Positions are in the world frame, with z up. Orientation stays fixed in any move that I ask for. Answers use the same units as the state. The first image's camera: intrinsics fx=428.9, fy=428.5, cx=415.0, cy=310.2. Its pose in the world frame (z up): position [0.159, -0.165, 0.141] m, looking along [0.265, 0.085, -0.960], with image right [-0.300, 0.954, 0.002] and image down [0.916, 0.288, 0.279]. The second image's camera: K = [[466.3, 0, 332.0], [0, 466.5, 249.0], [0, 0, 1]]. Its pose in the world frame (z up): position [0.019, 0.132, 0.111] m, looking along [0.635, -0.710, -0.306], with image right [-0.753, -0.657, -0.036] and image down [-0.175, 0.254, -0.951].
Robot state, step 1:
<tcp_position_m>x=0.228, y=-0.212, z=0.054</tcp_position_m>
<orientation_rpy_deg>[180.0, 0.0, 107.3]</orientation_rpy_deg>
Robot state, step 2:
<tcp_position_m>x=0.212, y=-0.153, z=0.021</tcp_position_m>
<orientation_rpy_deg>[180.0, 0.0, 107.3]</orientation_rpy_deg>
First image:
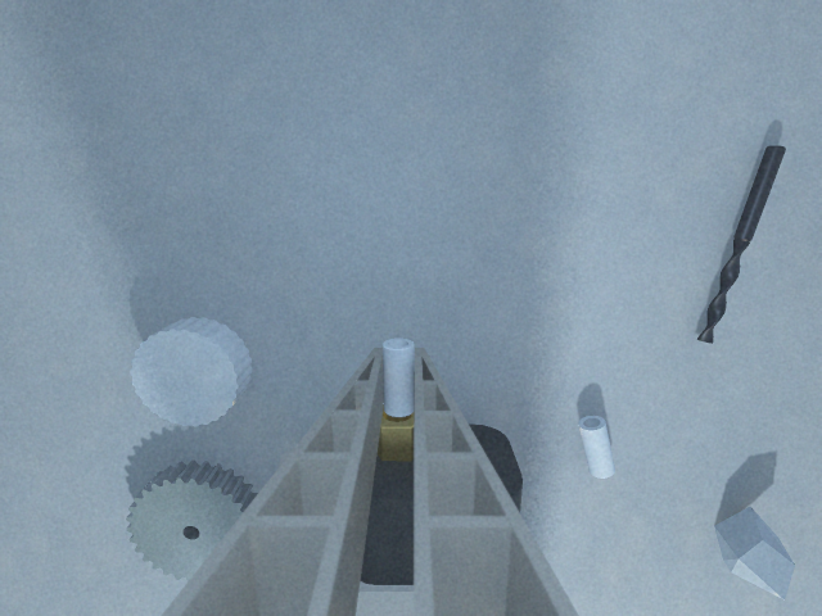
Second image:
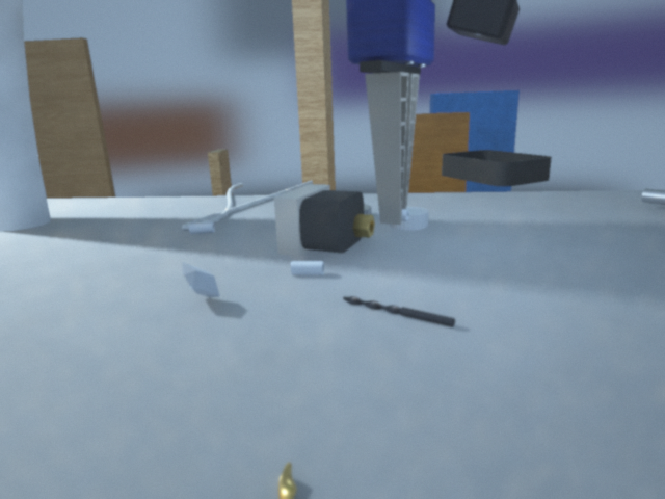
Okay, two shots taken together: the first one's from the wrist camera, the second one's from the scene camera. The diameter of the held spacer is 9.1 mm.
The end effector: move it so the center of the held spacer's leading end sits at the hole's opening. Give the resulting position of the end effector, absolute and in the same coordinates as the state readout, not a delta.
x=0.220, y=-0.152, z=0.010

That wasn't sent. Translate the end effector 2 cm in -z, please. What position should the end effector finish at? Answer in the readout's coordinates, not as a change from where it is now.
x=0.212, y=-0.153, z=0.001

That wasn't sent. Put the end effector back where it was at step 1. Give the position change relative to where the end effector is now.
x=0.016, y=-0.059, z=0.033
